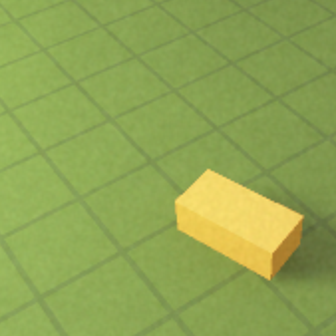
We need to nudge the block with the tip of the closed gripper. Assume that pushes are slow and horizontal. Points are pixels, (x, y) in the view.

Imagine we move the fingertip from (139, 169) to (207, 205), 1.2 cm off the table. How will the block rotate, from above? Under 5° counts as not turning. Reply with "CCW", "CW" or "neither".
neither

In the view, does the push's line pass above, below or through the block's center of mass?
Through it

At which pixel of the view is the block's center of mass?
(238, 222)
